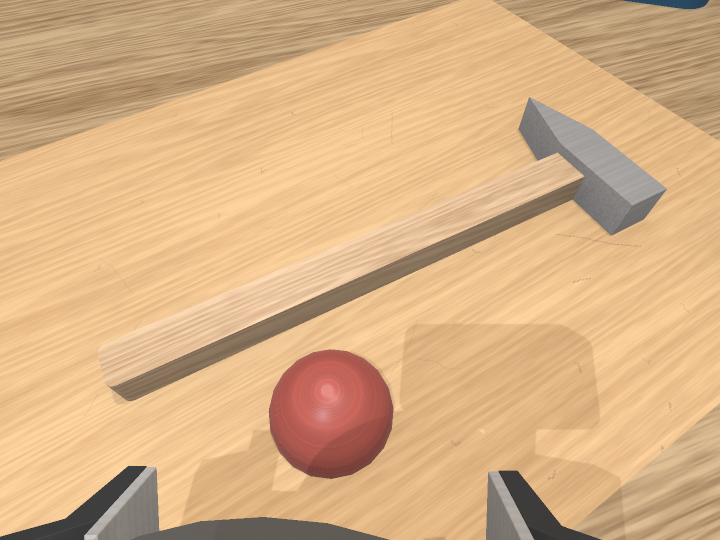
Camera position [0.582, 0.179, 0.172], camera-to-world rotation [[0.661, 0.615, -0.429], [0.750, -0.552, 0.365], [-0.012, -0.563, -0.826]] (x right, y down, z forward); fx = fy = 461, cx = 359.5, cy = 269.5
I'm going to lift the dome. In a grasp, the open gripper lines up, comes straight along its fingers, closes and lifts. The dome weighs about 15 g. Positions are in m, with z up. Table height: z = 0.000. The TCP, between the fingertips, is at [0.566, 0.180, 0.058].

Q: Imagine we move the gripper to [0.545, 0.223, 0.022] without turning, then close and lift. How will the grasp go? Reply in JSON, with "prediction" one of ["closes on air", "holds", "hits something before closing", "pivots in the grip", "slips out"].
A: {"prediction": "hits something before closing"}

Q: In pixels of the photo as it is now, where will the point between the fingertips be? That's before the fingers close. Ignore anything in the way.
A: [392, 382]

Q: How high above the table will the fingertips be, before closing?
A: 0.022 m

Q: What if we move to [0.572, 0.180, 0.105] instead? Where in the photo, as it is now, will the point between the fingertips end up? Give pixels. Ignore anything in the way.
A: [322, 510]

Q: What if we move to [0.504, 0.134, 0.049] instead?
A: [32, 451]
